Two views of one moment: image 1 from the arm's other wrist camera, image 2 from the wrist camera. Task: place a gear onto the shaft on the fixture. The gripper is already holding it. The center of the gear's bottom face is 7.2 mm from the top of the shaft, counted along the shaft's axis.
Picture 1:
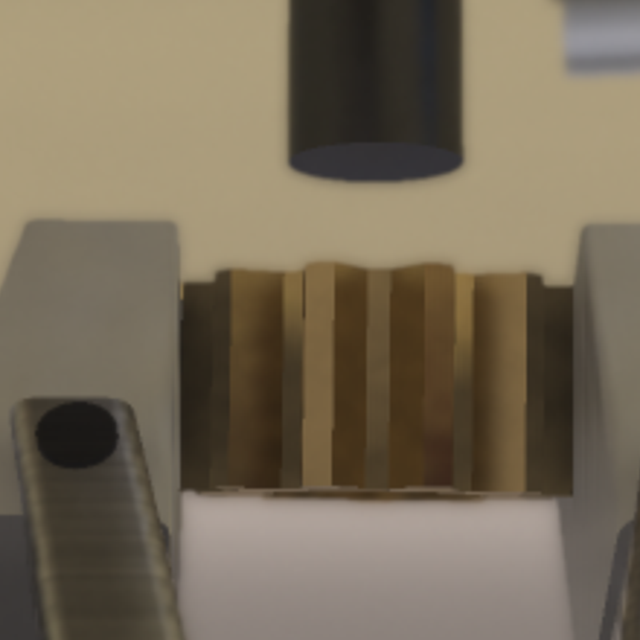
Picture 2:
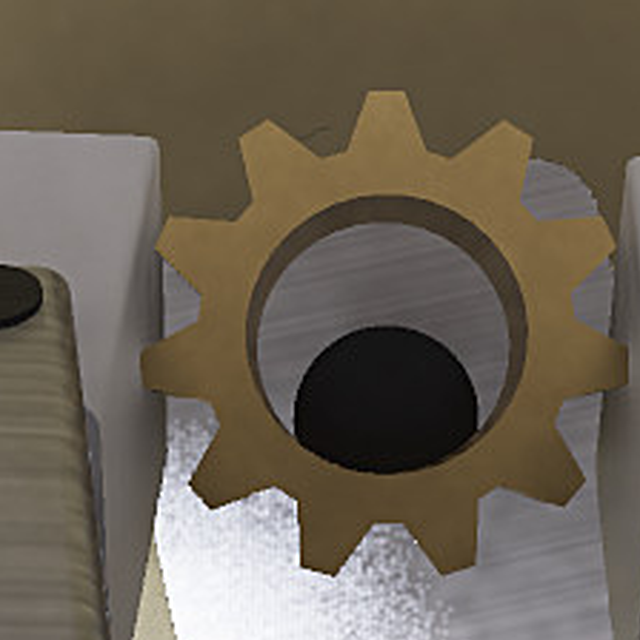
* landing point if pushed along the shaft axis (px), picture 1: (377, 178)
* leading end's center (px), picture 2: (383, 347)
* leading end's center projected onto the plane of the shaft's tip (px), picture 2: (384, 347)
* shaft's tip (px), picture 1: (375, 163)
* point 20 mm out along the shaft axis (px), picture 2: (386, 429)
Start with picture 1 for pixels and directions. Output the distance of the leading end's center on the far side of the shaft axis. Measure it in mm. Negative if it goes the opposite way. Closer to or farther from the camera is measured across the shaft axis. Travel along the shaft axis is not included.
4
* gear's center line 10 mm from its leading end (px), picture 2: (386, 337)
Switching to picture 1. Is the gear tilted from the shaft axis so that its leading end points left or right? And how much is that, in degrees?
right, 0.9°
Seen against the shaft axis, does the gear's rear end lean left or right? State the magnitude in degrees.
left, 0.9°
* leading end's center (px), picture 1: (377, 288)
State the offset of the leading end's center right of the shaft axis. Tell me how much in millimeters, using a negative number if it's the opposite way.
0
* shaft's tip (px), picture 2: (386, 417)
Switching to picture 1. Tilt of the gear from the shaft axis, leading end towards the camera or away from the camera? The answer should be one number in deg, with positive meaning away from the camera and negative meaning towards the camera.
-2.8
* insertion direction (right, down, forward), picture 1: [0.00, -0.99, 0.14]
